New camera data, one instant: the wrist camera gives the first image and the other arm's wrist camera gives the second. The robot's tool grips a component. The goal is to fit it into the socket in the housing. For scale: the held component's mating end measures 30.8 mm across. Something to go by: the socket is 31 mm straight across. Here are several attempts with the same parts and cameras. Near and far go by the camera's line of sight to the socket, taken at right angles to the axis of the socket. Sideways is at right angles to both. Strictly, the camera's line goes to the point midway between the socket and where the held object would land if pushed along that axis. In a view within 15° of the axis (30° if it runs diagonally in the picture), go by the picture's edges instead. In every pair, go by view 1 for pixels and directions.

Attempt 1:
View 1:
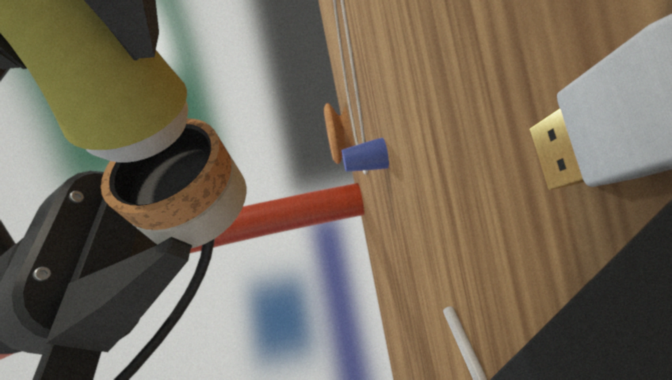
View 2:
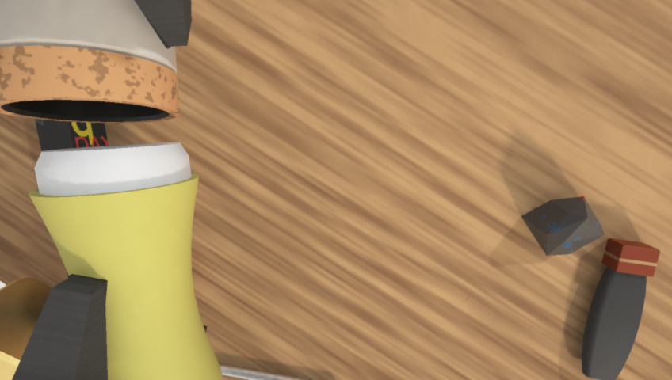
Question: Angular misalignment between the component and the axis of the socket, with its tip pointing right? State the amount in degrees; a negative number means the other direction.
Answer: -5.4
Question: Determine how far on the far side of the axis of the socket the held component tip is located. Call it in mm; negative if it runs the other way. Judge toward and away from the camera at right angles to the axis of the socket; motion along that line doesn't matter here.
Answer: +6.8
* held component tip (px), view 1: x=141, y=128
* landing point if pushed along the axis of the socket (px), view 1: x=157, y=147
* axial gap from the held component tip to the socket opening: 8.5 mm

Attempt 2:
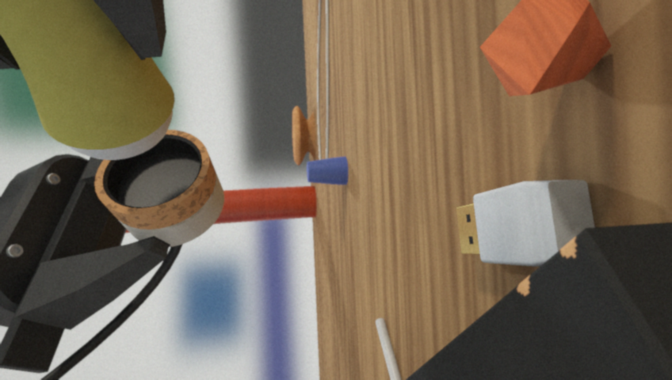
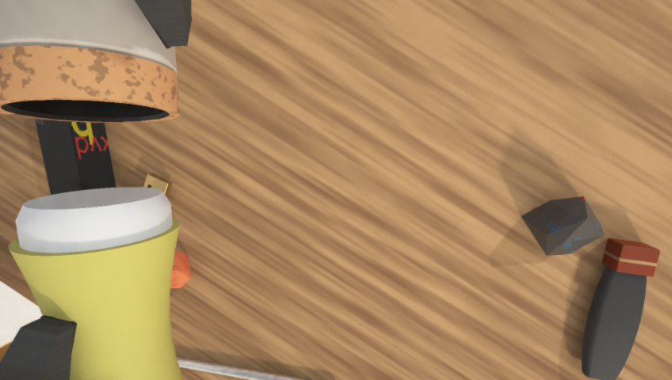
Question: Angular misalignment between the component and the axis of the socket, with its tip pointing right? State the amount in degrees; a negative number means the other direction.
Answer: -3.8
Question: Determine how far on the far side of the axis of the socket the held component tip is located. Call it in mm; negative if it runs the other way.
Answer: +1.9
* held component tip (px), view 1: x=121, y=124
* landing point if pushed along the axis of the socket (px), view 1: x=148, y=166
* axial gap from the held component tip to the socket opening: 20.1 mm

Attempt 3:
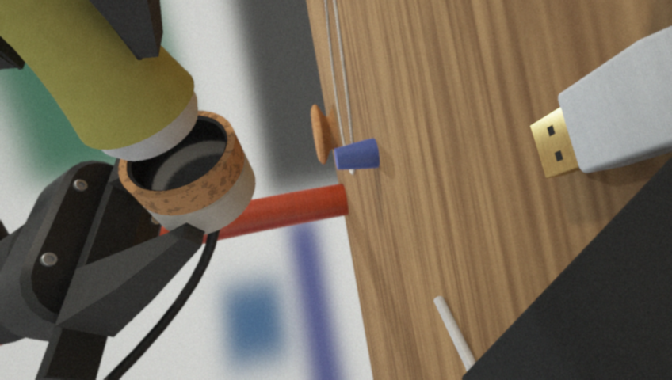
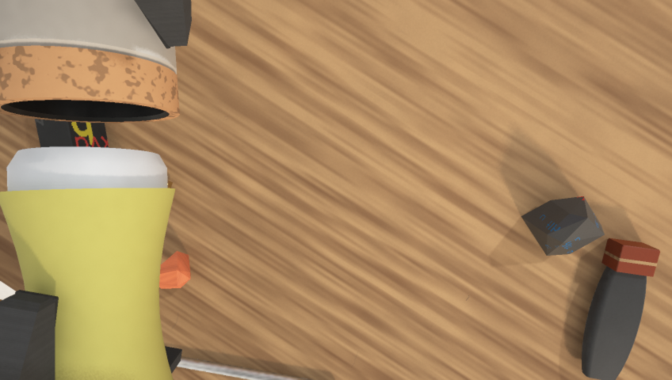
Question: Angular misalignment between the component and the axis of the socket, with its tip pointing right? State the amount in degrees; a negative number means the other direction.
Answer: +3.7
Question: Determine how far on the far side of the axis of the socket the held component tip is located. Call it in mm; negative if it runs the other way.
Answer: +2.0
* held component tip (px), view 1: x=154, y=126
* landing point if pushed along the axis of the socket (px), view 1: x=171, y=149
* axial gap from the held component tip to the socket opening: 10.1 mm

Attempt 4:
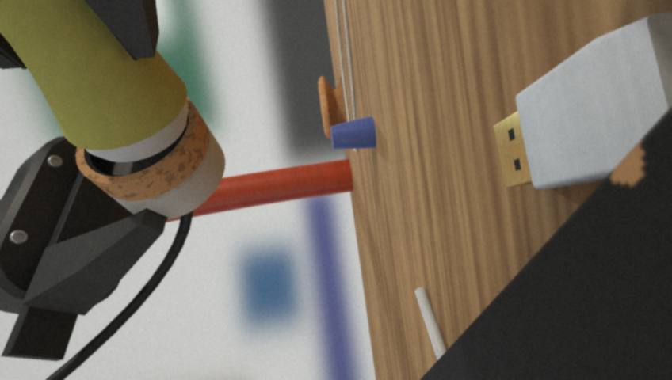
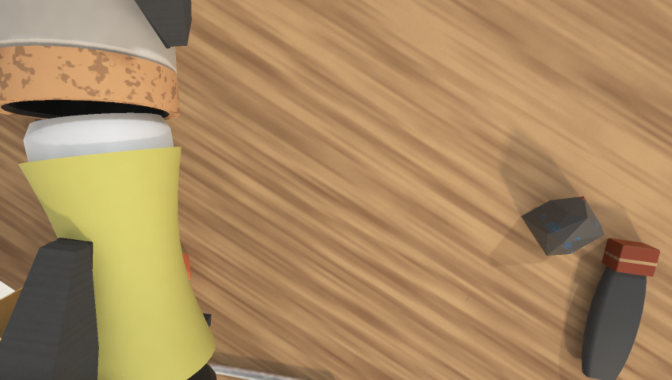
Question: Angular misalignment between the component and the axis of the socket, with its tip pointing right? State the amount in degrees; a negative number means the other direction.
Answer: -6.1
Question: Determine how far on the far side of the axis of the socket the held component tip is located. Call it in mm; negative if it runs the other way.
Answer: -1.9
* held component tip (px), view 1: x=141, y=128
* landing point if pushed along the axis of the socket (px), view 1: x=144, y=131
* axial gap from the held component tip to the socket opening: 1.6 mm

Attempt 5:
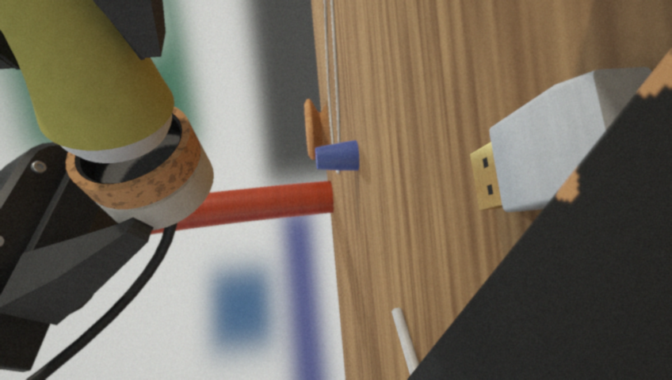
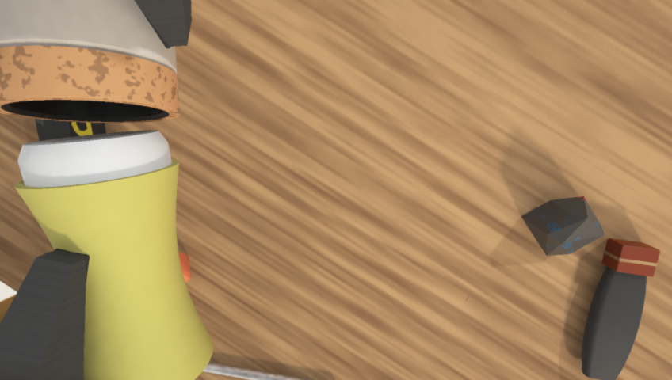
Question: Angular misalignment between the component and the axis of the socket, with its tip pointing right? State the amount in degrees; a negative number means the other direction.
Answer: -9.4
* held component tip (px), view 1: x=119, y=129
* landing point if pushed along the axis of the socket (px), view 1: x=129, y=142
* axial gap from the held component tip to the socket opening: 5.7 mm

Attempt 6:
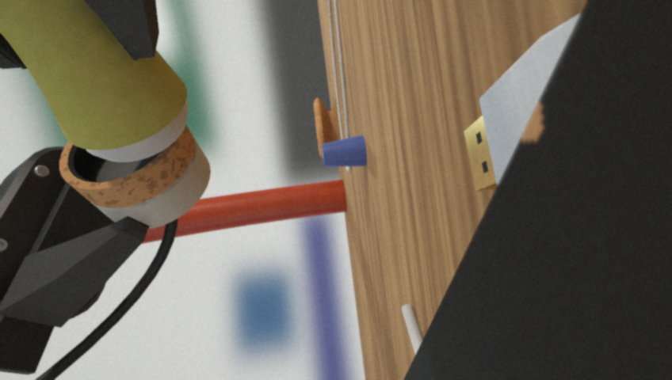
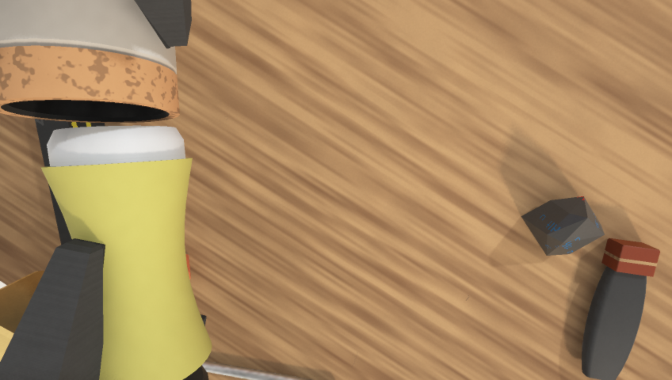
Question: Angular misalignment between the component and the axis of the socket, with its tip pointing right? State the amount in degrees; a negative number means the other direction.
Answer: -3.0
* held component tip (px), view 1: x=141, y=128
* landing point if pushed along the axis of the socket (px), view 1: x=146, y=135
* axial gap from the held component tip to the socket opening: 3.2 mm
